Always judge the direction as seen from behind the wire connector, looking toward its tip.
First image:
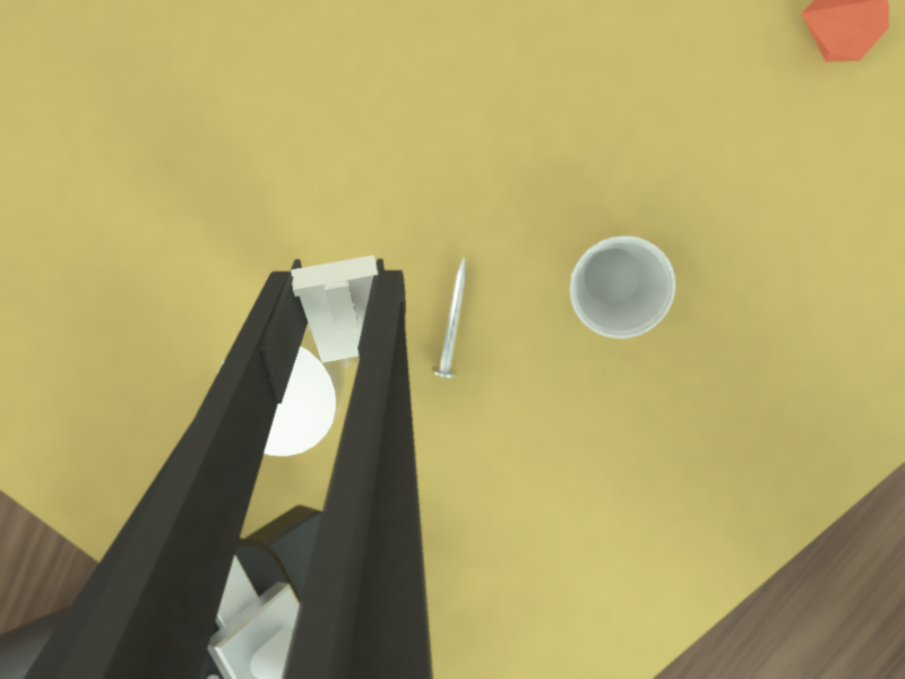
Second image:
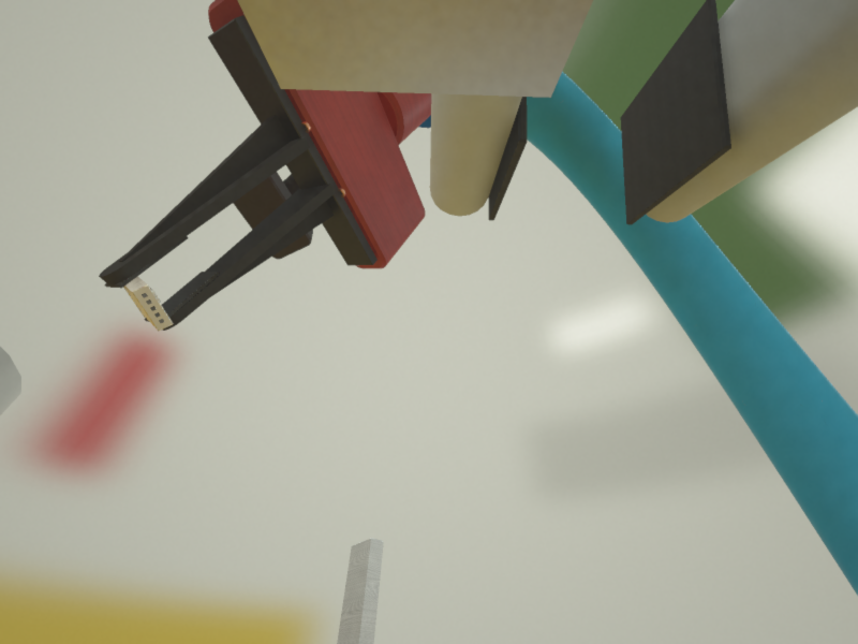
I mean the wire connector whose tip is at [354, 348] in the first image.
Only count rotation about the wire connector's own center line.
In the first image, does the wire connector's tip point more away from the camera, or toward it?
Away
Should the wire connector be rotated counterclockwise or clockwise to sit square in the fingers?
Clockwise
